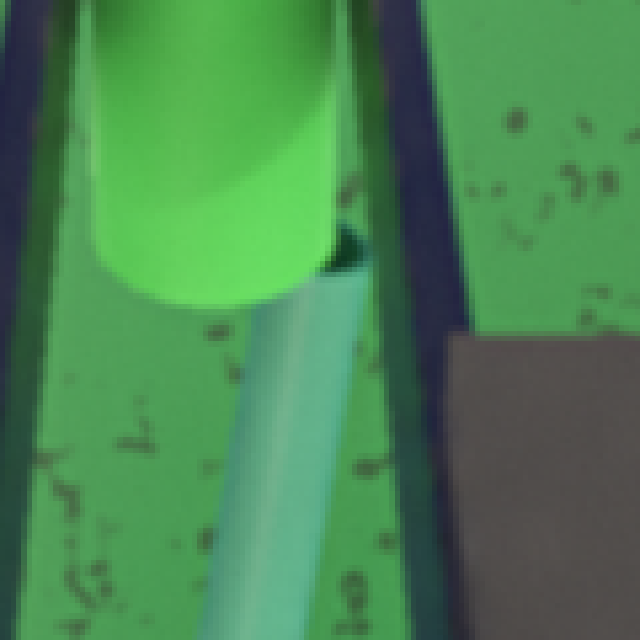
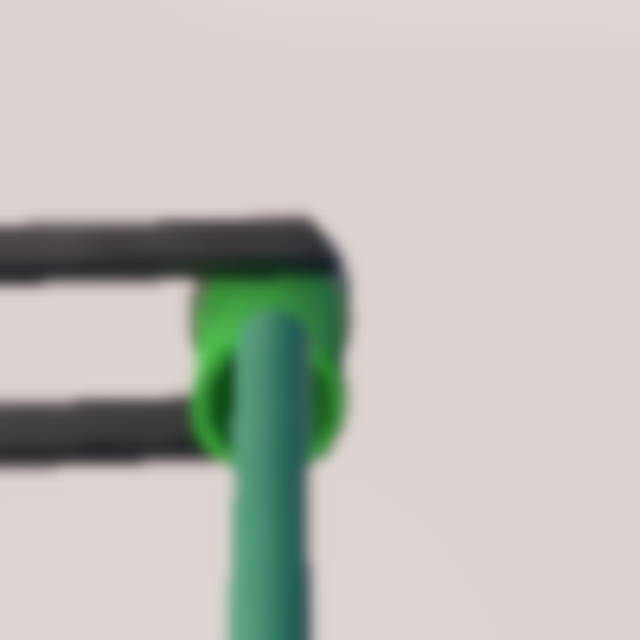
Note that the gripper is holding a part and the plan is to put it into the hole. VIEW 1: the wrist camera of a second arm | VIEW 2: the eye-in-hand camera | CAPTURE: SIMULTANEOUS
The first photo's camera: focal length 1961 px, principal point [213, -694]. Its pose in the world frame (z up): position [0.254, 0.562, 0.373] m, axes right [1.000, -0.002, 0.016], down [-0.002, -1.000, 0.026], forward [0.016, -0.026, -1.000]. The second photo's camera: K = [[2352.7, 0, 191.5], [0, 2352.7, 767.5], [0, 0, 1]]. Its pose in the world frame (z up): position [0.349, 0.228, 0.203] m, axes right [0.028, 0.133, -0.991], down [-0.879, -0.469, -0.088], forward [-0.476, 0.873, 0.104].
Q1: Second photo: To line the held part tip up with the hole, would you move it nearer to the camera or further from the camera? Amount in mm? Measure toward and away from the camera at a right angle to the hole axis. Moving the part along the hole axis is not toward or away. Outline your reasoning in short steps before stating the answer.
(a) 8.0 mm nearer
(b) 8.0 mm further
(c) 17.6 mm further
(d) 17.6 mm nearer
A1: The second photo: leading end at [273, 342], hole at [269, 405]
The first photo: leading end at [318, 244], hole at [213, 233]
Let g be the gap along the axis, d the offset away from the second photo's camera, and s the offset to the right in the second photo
s ≈ 0.4 mm
In the second photo it looks -7.2 mm out along the axis: 0.34 g + 0.94 d = -7.2
In the first photo it looks 0.7 mm out along the axis: 0.84 g - 0.01 d - 0.54 s = 0.7
Solving: g = 1.0 mm, d = -8.0 mm
=> b
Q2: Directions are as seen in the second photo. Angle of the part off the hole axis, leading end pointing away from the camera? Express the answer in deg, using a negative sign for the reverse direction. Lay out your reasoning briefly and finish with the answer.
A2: Leading end at [273, 342]
50 mm back along its center line: [270, 578]
If it were straight, that would be at [272, 507]
The difference has a component of 72.7 px further from the camera
At about 9.59 px/mm, that's 72.7 / 9.59 = 7.6 mm
Its rear end leans asin(7.6 / 50) = 9° that way, so its leading end points nearer to the camera
=> -9
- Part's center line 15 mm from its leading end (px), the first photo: [287, 423]
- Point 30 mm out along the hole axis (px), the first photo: [213, 592]
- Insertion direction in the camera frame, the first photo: [0.00, -0.99, -0.13]
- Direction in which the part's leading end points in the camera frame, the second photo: [0.03, -0.60, 0.80]
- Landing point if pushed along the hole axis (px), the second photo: [273, 339]
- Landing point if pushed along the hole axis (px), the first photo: [318, 231]
